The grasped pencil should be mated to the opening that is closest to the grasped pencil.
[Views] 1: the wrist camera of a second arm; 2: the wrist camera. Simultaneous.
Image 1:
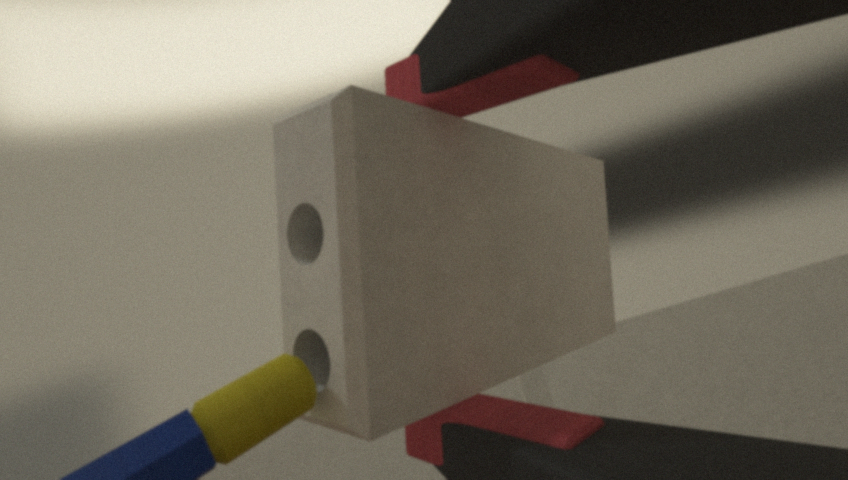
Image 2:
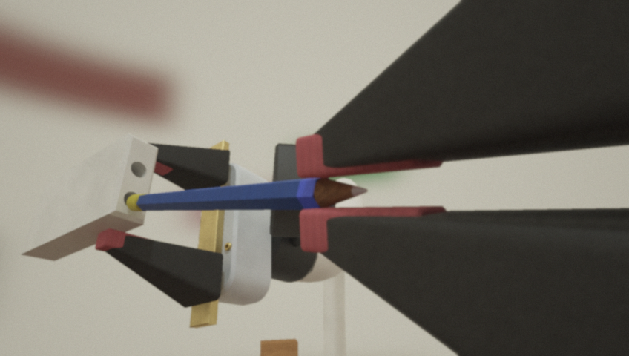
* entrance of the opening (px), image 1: (310, 360)
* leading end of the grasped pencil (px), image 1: (304, 376)
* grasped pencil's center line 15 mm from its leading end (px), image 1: (177, 453)
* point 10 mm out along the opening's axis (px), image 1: (234, 379)
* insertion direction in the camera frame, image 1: [0.66, -0.01, 0.75]
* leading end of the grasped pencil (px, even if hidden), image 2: (134, 202)
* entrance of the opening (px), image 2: (132, 200)
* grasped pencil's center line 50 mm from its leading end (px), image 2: (186, 200)
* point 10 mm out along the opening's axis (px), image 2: (146, 193)
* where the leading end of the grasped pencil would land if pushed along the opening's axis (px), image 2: (132, 203)
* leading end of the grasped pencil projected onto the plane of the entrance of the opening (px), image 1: (314, 374)
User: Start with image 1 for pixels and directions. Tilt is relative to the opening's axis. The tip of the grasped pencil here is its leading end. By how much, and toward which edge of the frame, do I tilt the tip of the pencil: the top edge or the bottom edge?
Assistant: 16.0° toward the bottom edge
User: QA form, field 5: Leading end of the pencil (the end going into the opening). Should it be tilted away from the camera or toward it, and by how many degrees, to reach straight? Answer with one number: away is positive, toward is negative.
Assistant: 14.5°
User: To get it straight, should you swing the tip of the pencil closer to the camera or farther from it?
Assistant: farther
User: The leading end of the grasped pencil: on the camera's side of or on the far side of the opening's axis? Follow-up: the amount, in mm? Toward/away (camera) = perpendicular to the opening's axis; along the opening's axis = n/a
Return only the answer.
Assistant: 0 mm
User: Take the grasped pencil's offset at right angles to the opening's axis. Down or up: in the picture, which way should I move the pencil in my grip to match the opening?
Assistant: up
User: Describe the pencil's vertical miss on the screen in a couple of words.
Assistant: Too far down
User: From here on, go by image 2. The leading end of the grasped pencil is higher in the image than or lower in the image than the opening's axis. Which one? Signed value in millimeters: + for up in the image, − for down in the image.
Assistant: -2
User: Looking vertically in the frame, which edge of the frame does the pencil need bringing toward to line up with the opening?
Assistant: The top edge
